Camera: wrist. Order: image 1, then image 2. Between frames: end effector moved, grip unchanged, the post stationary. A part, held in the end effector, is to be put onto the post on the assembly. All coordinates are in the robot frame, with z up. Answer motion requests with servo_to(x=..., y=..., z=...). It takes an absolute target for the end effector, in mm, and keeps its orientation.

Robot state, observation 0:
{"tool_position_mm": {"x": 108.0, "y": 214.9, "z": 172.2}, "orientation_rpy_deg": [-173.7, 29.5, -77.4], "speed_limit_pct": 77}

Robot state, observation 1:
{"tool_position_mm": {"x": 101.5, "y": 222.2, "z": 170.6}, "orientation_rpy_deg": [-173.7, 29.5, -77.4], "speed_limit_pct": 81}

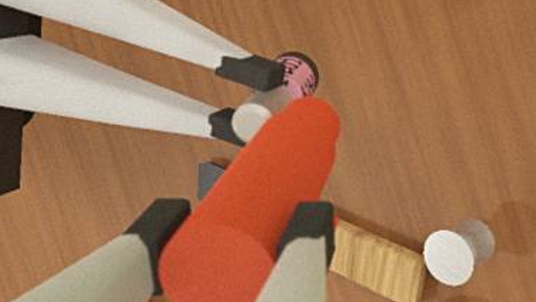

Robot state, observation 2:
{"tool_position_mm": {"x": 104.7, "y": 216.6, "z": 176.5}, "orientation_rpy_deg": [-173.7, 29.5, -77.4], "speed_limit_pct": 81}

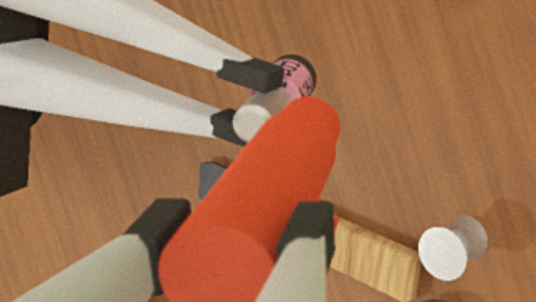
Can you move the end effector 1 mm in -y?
servo_to(x=104.7, y=215.6, z=176.5)
